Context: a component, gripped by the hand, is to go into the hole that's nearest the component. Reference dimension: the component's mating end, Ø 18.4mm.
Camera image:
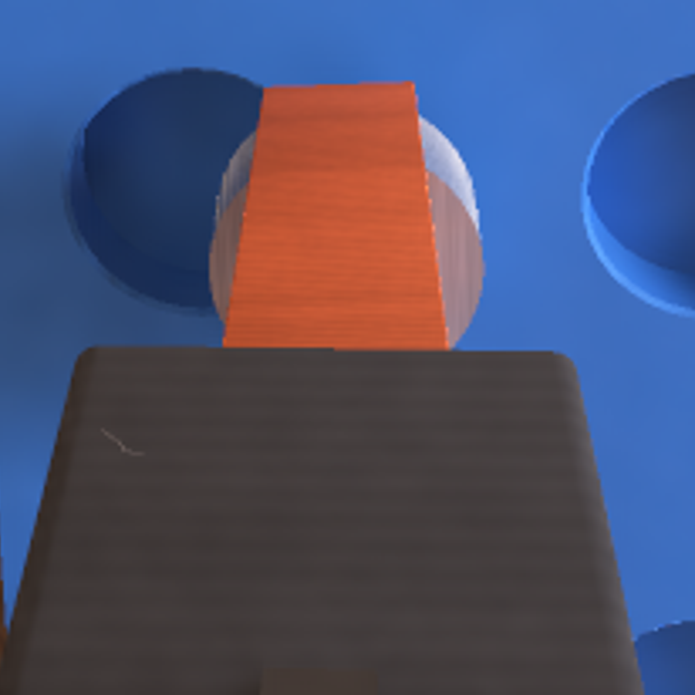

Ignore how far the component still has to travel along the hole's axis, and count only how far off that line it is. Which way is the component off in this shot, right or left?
It's off to the right.
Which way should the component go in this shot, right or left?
It should go left.
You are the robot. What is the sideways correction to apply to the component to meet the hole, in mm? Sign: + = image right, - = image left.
-10.7 mm
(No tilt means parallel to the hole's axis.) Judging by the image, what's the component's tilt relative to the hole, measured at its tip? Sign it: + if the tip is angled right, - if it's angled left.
-3°
